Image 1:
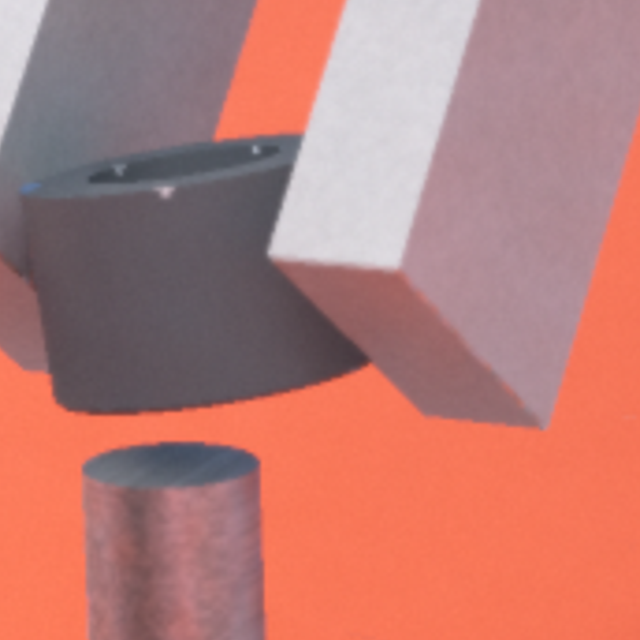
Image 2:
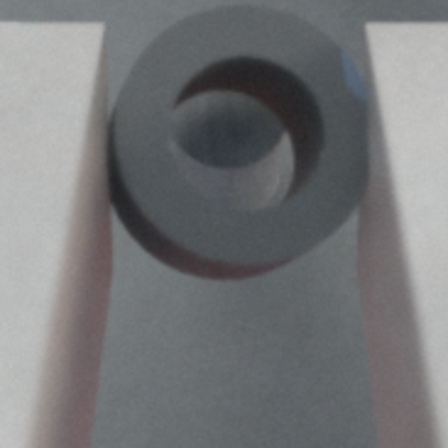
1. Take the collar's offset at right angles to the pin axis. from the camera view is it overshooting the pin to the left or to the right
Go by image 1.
to the right
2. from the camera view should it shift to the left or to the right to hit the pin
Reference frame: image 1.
to the left
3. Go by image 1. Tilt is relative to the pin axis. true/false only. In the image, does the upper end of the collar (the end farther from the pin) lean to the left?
true
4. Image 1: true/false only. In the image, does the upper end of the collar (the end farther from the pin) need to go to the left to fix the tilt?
false
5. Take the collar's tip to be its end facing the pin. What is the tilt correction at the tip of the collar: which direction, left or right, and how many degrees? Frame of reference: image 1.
Left, 6.7°
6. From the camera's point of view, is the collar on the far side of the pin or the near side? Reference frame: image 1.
The far side
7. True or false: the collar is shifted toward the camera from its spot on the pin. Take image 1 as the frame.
False
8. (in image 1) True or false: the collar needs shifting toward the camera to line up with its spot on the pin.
True
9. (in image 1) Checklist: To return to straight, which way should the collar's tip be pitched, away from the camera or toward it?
The tip should be pitched 4.8° away from the camera.
